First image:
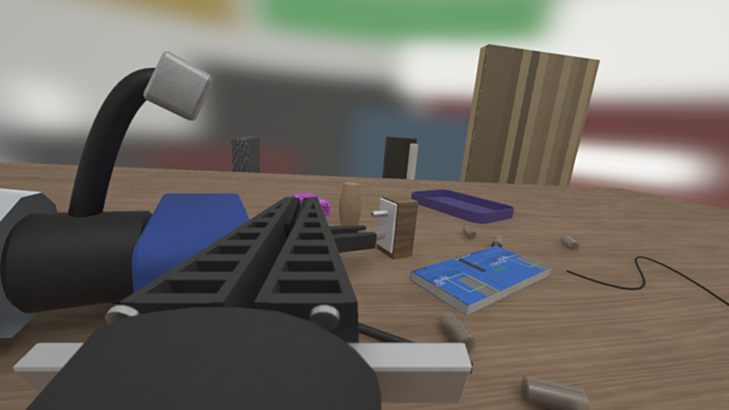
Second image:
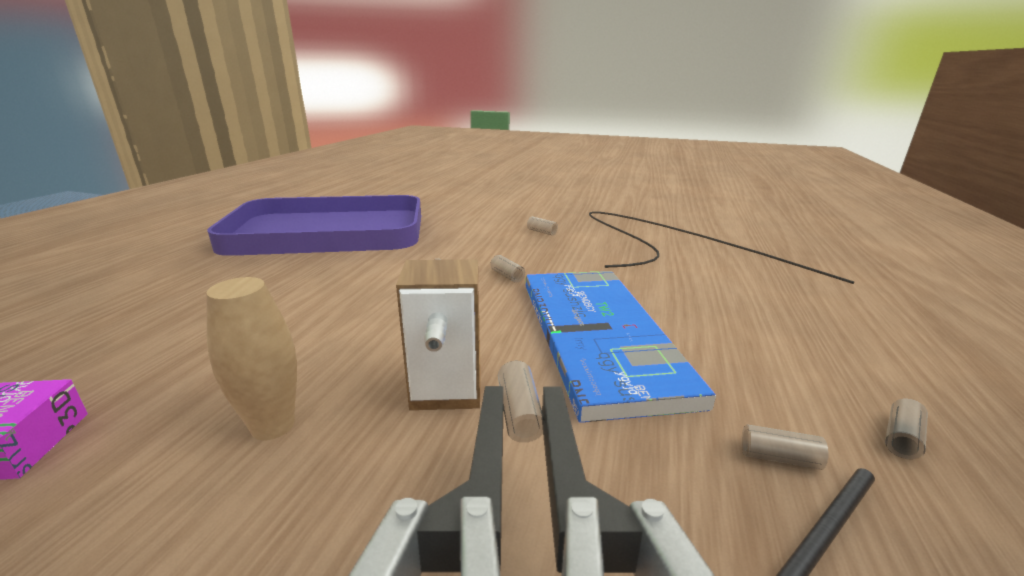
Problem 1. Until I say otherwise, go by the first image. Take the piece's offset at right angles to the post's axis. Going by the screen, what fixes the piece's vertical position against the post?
Bring it higher

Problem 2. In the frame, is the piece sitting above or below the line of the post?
Below

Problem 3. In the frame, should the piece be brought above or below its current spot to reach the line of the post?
Above

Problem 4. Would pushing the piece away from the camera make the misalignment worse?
No

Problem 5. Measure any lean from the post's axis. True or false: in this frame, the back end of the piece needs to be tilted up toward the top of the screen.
True

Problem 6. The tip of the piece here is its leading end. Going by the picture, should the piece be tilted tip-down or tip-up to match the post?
tip-down

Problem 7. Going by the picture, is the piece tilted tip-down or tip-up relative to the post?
tip-up
